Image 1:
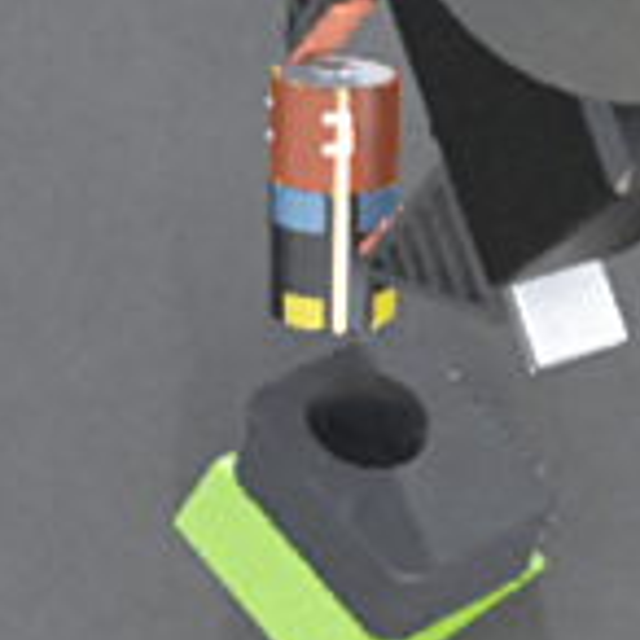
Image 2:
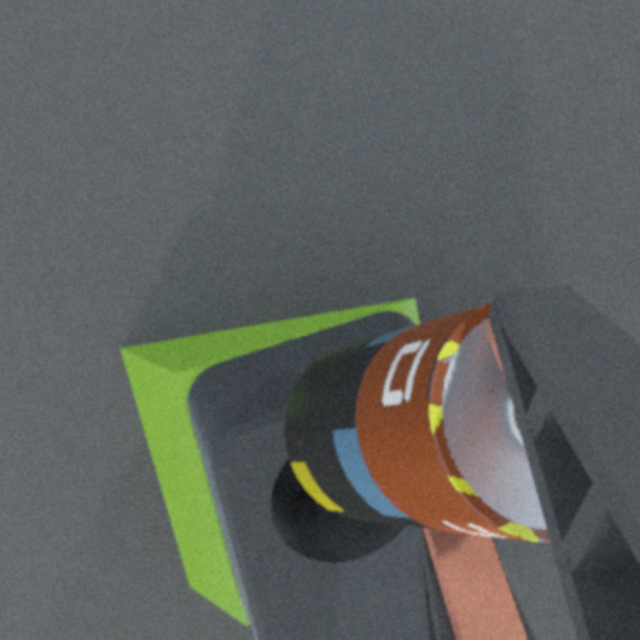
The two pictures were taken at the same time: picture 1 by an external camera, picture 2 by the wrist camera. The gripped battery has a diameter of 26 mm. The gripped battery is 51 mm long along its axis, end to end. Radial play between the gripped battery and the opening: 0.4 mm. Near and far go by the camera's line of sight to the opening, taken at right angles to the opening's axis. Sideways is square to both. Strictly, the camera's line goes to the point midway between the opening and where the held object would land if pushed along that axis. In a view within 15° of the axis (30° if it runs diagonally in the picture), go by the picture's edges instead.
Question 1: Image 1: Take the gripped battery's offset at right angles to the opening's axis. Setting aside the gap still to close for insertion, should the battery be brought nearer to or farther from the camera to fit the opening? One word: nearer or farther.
nearer
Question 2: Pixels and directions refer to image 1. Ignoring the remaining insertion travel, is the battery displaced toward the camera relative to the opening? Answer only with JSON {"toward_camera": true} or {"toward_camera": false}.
{"toward_camera": false}
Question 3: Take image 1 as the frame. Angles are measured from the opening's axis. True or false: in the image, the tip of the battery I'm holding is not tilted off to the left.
True
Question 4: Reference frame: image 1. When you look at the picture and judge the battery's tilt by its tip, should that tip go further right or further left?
The tip should go further left.
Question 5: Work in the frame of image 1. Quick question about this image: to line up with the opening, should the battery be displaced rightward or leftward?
It should be displaced rightward.
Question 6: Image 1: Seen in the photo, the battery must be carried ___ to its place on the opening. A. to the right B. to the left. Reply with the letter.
A
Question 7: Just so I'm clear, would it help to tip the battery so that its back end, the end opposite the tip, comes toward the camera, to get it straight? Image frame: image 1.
Yes
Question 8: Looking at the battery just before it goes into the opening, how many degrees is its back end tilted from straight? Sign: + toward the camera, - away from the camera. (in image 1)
-28.0°
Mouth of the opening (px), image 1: [367, 419]
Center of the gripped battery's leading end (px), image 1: [331, 311]
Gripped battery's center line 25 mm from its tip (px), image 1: [333, 194]
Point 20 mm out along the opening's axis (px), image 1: [387, 358]
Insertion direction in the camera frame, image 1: [-0.21, 0.52, 0.83]
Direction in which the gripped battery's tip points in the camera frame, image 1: [-0.03, 0.88, 0.46]
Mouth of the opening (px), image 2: [346, 494]
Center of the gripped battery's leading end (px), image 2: [364, 431]
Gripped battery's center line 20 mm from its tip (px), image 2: [421, 425]
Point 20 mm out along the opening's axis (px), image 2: [390, 569]
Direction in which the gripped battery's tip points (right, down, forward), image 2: [-0.23, 0.27, 0.93]
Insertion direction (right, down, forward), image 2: [-0.19, -0.27, 0.94]
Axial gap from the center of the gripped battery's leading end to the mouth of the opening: 13 mm
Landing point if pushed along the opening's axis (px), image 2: [337, 391]
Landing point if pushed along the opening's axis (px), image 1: [320, 351]
